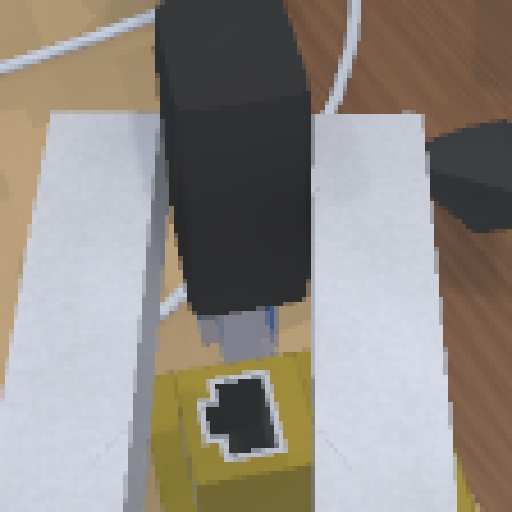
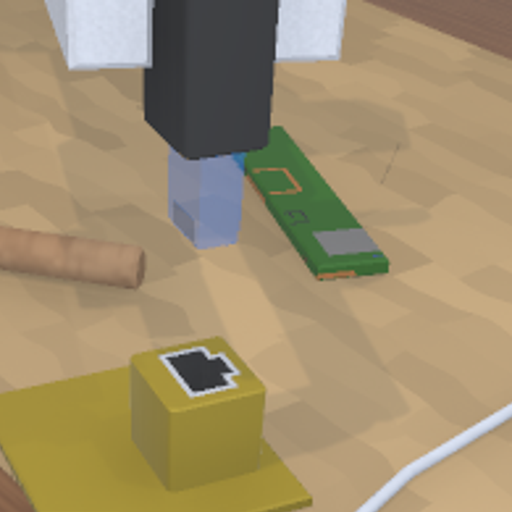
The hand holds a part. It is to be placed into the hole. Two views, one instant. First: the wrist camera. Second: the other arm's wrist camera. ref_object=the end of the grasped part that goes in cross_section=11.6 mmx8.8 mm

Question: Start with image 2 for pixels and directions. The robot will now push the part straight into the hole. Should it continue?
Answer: Yes. It's lined up and straight, so push it straight in.
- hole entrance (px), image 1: (246, 415)
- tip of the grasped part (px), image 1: (242, 322)
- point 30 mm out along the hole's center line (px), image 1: (240, 302)
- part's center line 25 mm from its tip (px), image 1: (236, 203)
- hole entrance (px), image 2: (197, 371)
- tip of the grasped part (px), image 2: (201, 231)
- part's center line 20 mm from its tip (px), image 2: (206, 99)
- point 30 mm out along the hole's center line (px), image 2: (203, 203)
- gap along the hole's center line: 25.4 mm
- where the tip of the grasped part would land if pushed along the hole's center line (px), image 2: (196, 370)
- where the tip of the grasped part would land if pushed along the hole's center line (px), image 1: (247, 415)
